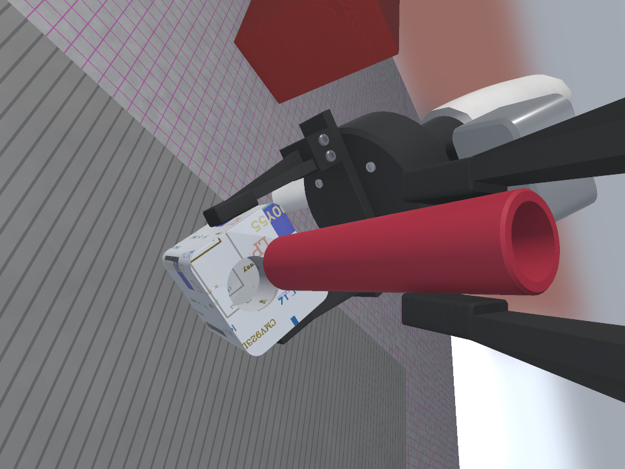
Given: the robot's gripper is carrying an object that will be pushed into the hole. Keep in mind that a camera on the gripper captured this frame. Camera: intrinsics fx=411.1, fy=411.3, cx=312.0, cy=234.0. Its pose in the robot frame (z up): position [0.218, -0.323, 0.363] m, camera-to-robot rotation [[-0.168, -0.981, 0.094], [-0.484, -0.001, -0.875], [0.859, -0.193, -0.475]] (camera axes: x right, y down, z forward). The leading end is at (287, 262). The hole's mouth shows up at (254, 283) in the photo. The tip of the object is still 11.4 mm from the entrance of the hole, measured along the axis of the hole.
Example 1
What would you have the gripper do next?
Swing the object's back end 5° down in the image and 3° toward the camera, pivoting on its leading end. Move the object 9.7 mm down in the image and 7.1 mm toward the camera. Then slide it straight in.
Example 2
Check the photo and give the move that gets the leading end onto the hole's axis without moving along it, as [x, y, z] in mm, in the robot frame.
[-7.3, 7.6, -5.8]
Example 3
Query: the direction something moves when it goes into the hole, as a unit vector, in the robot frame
[0.15, -0.51, -0.85]
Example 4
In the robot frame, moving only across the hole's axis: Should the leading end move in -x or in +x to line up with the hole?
-x
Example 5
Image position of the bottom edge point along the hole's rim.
(249, 312)
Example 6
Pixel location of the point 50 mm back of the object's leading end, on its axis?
(380, 254)
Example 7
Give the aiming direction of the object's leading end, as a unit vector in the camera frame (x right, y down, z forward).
[-0.56, 0.10, 0.82]
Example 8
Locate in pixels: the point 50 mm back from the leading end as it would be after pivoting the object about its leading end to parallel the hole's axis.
(372, 269)
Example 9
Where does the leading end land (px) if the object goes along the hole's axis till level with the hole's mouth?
(274, 261)
